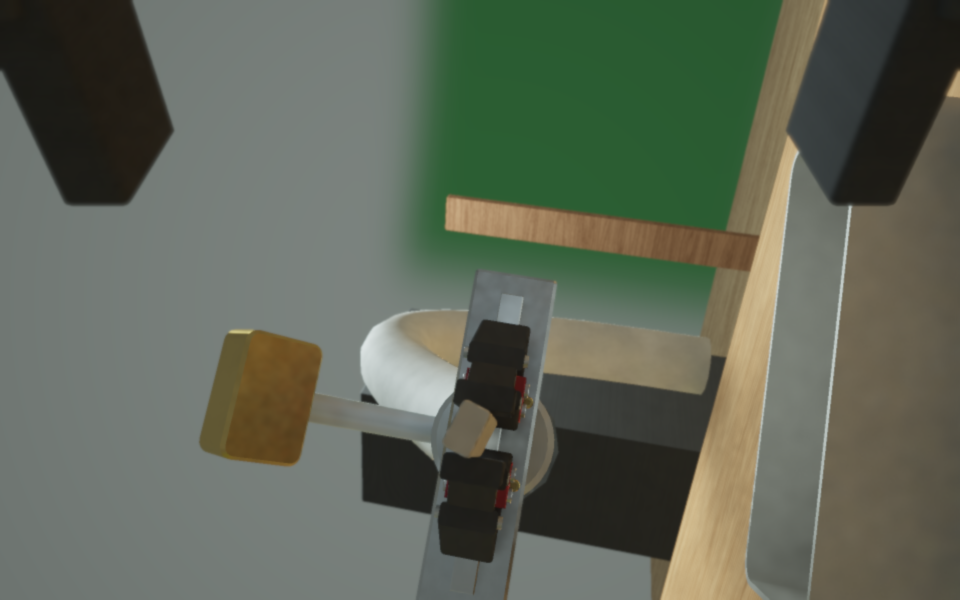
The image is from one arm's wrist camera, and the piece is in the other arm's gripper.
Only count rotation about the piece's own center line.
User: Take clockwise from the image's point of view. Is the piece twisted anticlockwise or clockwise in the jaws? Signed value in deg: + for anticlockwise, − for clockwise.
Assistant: -17.9
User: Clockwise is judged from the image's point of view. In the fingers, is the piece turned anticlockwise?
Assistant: no
